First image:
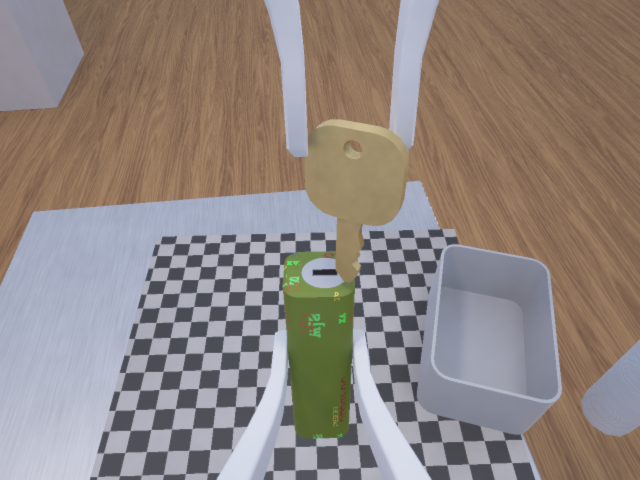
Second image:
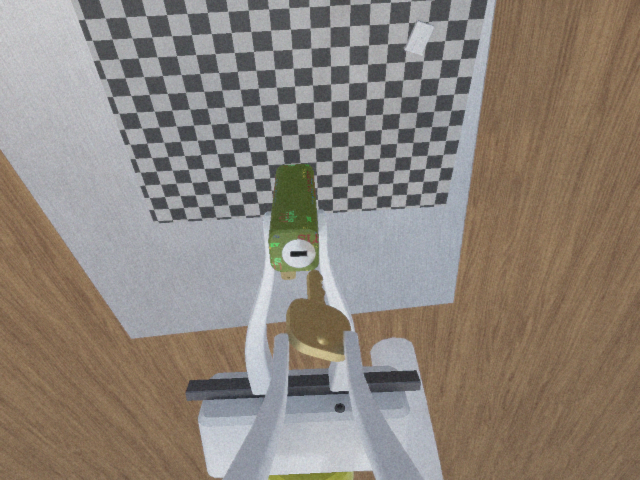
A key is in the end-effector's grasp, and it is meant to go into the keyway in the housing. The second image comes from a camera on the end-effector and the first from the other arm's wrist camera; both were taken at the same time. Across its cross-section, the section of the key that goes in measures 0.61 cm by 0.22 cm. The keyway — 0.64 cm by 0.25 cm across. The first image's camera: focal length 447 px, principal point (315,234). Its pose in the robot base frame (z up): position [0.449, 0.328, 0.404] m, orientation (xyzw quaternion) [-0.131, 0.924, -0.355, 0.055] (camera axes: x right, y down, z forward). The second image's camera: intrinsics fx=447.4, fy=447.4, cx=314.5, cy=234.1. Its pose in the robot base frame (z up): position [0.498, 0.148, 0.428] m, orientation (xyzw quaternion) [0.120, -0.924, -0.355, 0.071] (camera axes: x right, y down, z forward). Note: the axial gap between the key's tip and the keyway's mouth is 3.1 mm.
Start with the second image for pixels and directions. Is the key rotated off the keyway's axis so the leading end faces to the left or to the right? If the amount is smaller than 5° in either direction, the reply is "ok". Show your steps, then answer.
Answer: Leading end at (314,272)
30 mm back along its center line: (319,330)
If it were straight, that would be at (317,327)
The difference has a component of 1.6 px to the right
At about 3.22 px/mm, that's 1.6 / 3.22 = 0.5 mm
Its rear end leans asin(0.5 / 30) = 1° that way, so its leading end points to the left
Answer: ok

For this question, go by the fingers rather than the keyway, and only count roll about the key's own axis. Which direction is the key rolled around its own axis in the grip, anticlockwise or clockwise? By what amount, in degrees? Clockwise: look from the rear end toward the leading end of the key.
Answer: clockwise, 25°

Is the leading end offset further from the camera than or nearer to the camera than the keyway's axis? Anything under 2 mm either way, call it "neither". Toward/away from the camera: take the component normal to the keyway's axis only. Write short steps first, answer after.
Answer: The second image: leading end at (314,272), keyway at (298,253)
The first image: leading end at (348,279), keyway at (324,272)
Let g be the gap along the axis, d the offset away from the second image's camera, and s the offset to the right in the second image
s ≈ 5.7 mm
In the second image it looks 6.7 mm out along the axis: 0.54 g + 0.84 d - 0.03 s = 6.7
In the first image it looks -1.7 mm out along the axis: 0.76 g - 0.65 d = -1.7
Solving: g = 3.1 mm, d = 6.2 mm
Answer: further

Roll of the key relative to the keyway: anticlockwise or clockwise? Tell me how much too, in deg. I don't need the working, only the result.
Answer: clockwise, 25°

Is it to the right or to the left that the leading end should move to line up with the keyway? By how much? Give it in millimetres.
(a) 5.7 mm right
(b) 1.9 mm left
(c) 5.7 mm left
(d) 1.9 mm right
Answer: c

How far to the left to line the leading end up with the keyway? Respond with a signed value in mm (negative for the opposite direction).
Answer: 5.7

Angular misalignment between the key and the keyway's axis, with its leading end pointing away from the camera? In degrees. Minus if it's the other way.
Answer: -2
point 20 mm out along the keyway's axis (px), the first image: (324,207)
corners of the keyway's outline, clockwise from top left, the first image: (312,269), (337,269), (337,275), (312,275)
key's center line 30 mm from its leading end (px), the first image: (354,171)
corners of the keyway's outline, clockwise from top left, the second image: (289,251), (307,250), (307,256), (290,257)
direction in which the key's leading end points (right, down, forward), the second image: [-0.05, -0.53, 0.85]
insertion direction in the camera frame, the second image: [-0.03, -0.50, 0.86]
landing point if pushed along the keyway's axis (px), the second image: (314,267)
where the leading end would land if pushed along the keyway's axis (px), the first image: (348,288)
